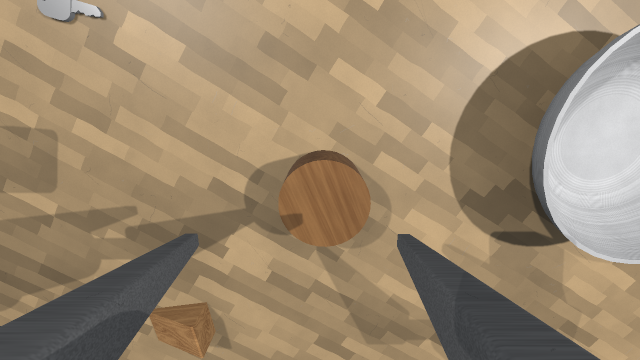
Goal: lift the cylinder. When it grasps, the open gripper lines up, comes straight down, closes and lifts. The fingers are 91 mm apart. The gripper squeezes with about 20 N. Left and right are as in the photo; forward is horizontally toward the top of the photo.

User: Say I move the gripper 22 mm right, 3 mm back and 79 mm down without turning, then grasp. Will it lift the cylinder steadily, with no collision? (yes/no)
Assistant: yes

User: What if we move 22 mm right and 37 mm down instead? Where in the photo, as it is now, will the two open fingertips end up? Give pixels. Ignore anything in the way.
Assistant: (263, 208) and (417, 209)

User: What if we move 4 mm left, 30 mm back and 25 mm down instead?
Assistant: (217, 265) and (374, 265)

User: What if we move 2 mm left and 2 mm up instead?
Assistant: (190, 242) and (393, 242)

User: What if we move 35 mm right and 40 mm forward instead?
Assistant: (271, 152) and (489, 153)
